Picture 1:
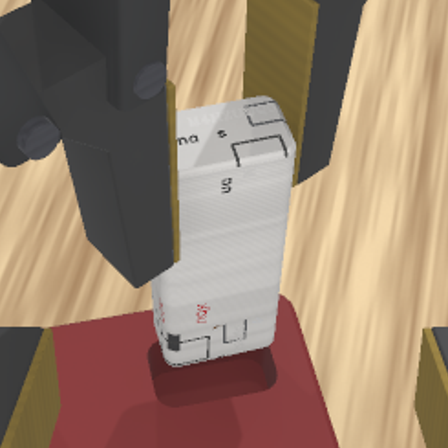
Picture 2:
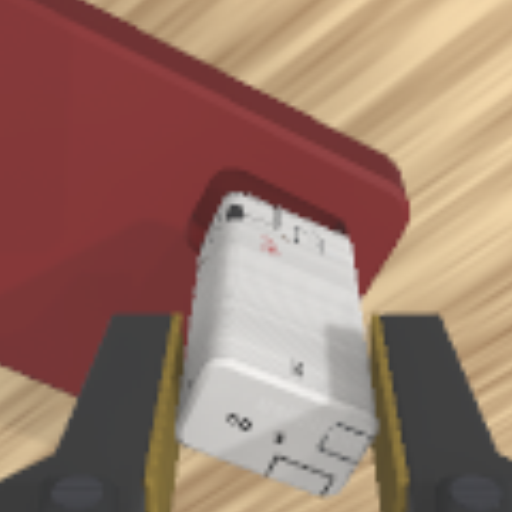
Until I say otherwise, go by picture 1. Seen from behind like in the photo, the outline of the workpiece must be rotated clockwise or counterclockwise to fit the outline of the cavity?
clockwise
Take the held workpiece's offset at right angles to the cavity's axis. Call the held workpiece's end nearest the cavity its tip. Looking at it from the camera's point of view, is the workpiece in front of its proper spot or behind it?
behind
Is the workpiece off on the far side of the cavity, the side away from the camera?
Yes
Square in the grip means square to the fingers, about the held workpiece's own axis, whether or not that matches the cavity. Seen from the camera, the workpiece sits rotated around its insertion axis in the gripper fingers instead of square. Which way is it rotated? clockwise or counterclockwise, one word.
clockwise
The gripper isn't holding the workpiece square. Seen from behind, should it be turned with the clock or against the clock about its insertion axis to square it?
It should be turned against the clock.
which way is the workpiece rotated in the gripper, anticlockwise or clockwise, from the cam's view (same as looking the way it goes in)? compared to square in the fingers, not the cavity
clockwise
